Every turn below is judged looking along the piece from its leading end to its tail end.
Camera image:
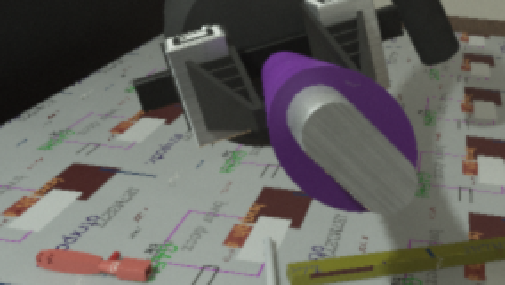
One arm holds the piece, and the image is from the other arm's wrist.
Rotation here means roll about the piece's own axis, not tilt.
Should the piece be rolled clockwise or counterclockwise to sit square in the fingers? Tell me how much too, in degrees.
30° clockwise

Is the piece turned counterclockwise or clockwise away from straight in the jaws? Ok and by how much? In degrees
30° counterclockwise
